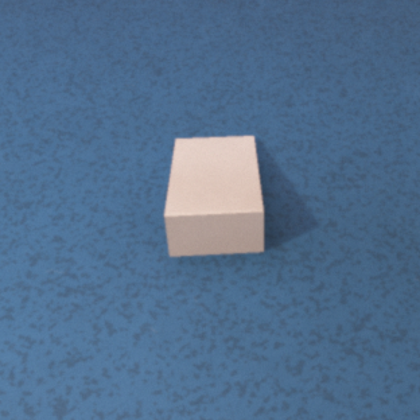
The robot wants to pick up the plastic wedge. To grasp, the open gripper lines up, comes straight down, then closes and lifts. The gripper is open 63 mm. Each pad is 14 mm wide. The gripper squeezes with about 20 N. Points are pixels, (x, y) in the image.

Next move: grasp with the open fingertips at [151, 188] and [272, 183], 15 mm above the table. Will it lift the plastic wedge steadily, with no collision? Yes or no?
Yes
